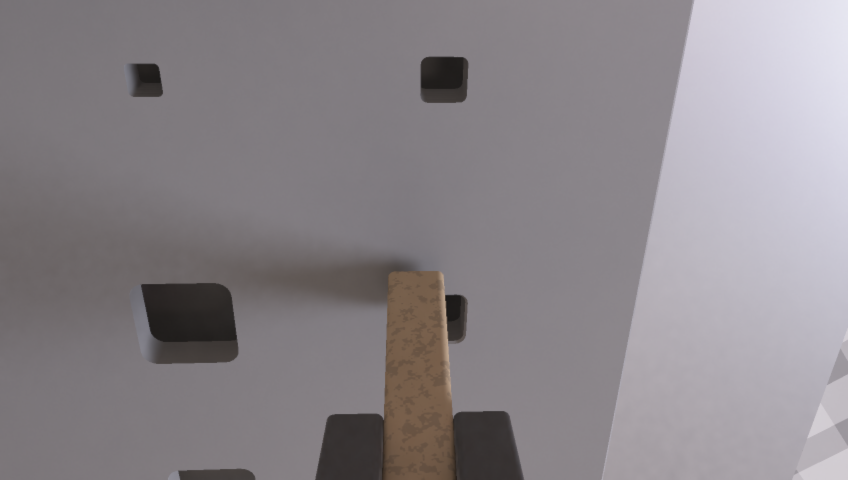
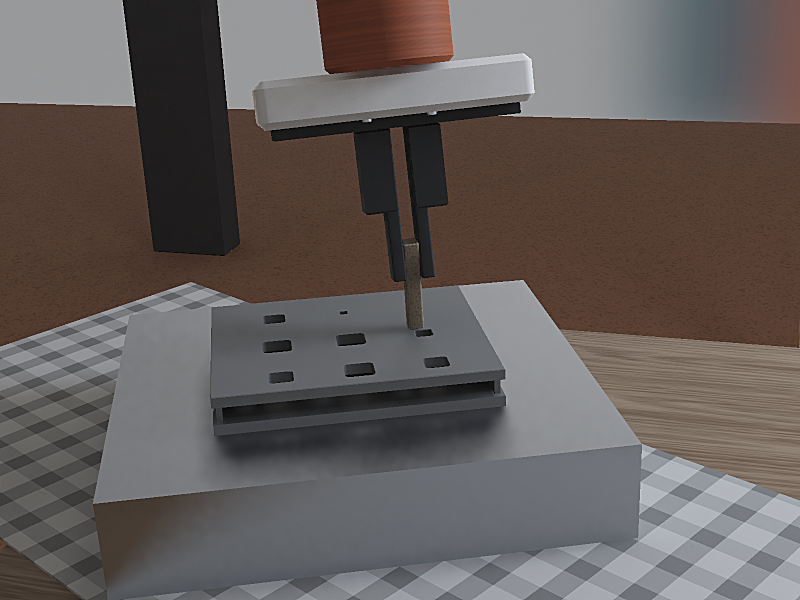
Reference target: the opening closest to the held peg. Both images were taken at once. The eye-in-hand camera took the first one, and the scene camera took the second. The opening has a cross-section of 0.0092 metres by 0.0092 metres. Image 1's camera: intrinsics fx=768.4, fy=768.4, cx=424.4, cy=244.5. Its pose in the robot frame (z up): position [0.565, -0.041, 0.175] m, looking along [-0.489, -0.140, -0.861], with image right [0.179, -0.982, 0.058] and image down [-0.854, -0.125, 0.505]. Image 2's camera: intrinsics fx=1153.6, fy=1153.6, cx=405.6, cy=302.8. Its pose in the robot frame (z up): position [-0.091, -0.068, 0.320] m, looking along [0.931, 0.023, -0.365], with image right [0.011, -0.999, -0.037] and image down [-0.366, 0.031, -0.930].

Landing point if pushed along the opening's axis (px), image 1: x=415, y=285

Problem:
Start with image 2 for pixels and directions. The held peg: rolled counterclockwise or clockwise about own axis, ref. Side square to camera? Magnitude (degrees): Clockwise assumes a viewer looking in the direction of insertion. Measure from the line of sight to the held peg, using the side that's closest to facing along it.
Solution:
Unclear from this view: somewhere between 5° counterclockwise and 36° counterclockwise. A closer look or another angle would help.

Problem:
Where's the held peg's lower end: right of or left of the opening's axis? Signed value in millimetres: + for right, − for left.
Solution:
-4.4

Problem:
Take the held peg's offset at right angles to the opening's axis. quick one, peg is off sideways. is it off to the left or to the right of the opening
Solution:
to the left
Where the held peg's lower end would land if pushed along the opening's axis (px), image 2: x=415, y=328
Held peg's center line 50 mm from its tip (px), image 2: x=409, y=243
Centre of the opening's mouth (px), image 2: x=423, y=332
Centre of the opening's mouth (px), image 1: x=436, y=319
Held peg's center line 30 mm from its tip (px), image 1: x=418, y=441
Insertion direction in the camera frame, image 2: [0.04, 0.93, 0.36]
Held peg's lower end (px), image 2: x=415, y=325
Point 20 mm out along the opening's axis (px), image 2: x=422, y=298
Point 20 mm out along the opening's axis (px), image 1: x=446, y=403

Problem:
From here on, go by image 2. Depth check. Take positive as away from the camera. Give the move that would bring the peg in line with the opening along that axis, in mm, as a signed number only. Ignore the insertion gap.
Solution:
-6.3

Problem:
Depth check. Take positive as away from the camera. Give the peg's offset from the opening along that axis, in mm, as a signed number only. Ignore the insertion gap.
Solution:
+6.3

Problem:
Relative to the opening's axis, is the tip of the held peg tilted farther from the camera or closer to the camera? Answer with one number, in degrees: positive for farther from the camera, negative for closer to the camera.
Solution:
5

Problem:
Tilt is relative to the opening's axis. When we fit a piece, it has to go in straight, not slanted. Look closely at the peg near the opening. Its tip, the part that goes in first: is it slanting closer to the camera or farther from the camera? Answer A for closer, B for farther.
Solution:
B
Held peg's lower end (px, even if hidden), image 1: x=416, y=290
